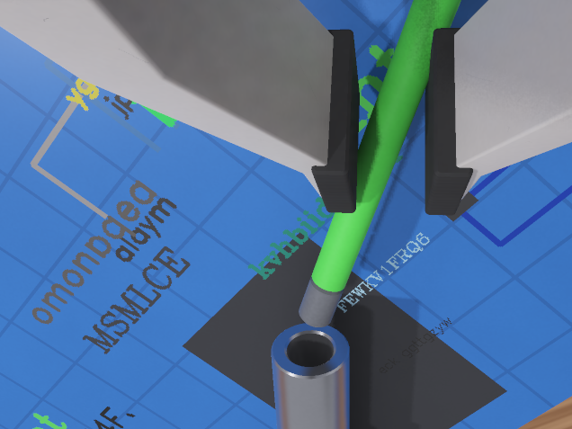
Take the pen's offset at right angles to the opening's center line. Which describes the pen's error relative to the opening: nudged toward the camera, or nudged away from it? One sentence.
It's nudged away from the camera.
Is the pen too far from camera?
Yes
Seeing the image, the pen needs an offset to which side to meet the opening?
The left
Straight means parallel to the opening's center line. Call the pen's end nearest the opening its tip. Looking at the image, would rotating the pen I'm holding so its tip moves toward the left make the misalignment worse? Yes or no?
Yes
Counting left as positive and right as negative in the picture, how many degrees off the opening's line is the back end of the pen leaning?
-18°
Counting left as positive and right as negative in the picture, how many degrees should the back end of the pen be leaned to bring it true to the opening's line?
18°
